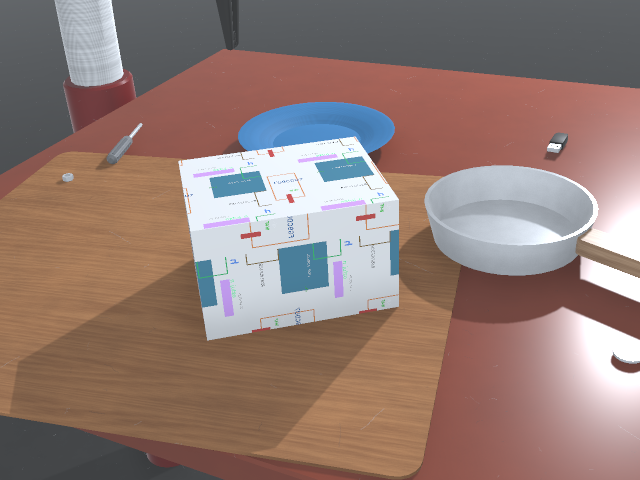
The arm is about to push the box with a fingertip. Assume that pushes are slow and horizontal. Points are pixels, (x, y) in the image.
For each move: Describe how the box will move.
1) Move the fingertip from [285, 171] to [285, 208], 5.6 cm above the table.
It slides along with almost no turn.
